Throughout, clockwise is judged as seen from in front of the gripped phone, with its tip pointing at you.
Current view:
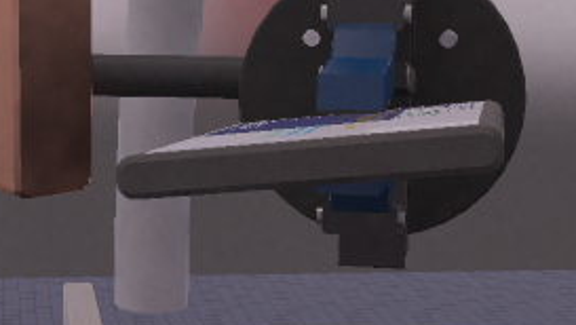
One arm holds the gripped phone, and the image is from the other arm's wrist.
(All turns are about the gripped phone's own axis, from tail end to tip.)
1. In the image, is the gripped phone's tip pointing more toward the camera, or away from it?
Toward
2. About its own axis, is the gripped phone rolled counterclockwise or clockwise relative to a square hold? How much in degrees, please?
7 deg counterclockwise
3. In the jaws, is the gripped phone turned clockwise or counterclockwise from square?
Counterclockwise
